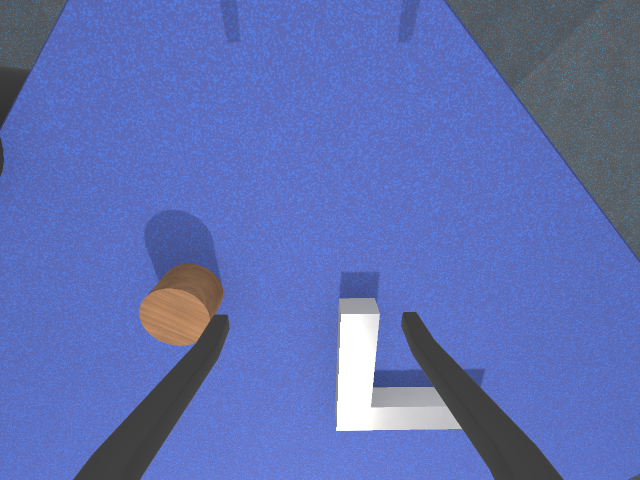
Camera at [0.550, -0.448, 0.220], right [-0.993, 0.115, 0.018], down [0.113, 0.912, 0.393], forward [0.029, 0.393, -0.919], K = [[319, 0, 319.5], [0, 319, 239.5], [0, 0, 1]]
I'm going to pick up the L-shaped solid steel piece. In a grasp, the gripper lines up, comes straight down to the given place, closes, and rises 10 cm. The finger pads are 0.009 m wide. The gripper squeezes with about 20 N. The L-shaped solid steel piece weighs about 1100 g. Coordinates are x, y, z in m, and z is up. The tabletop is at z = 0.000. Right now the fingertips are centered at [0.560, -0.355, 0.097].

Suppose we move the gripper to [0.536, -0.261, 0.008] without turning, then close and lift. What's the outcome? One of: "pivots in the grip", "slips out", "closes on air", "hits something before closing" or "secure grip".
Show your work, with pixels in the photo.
Open fingertips: [308, 342] and [404, 340]
Their height above the table: 0.008 m
Way in: clear.
The fingers overlap it by 0.013 m from their tips.
Width at the pads: 0.029 m
Once gripped, the pads press on it head-on.
Weight: about 1100 g
Center of mass: [386, 386], 0.057 m horizontally from the middle of where it's gripped
That's more twist than the pads can resist.
Answer: pivots in the grip

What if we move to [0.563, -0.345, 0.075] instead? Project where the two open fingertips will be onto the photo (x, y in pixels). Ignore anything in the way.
[237, 310] and [385, 308]

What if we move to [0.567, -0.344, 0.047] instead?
[241, 286] and [370, 285]

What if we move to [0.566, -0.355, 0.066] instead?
[232, 287] and [377, 286]

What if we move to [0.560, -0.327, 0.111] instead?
[236, 388] and [410, 386]
